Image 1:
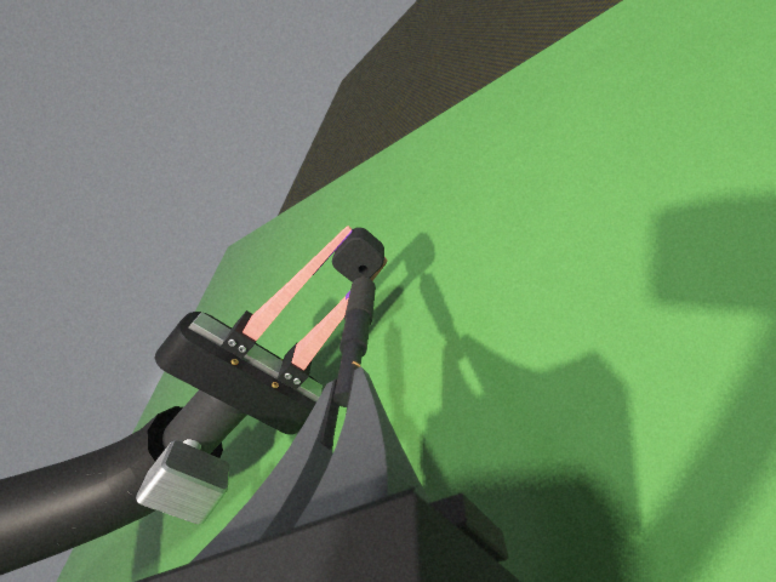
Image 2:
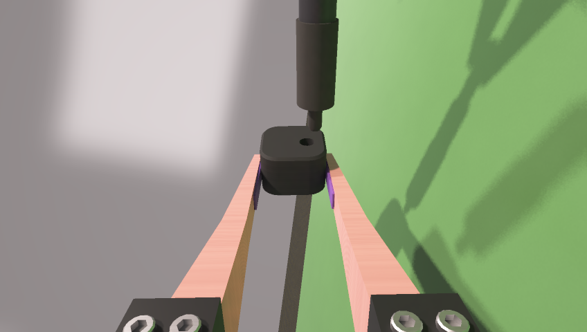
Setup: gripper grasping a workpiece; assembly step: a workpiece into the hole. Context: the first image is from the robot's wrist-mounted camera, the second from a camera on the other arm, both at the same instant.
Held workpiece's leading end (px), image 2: [314, 129]
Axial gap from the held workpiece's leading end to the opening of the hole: 6.6 mm
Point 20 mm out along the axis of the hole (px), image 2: [307, 98]
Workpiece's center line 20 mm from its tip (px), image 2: [315, 83]
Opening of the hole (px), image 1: [363, 269]
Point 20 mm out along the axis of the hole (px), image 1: [360, 285]
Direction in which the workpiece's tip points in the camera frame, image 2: [0.01, 0.83, 0.56]
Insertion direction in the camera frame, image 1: [0.01, -0.53, 0.85]
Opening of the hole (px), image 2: [306, 141]
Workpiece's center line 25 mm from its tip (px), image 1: [361, 299]
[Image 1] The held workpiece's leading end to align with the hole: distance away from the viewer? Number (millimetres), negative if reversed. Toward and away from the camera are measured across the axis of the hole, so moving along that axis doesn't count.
-2.5
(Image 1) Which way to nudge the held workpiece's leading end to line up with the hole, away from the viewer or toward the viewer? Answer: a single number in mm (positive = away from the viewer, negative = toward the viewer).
-2.5
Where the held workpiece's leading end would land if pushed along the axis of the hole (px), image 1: [365, 273]
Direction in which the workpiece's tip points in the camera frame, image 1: [0.01, -0.53, 0.85]
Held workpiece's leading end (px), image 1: [365, 278]
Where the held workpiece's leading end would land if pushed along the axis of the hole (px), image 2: [314, 142]
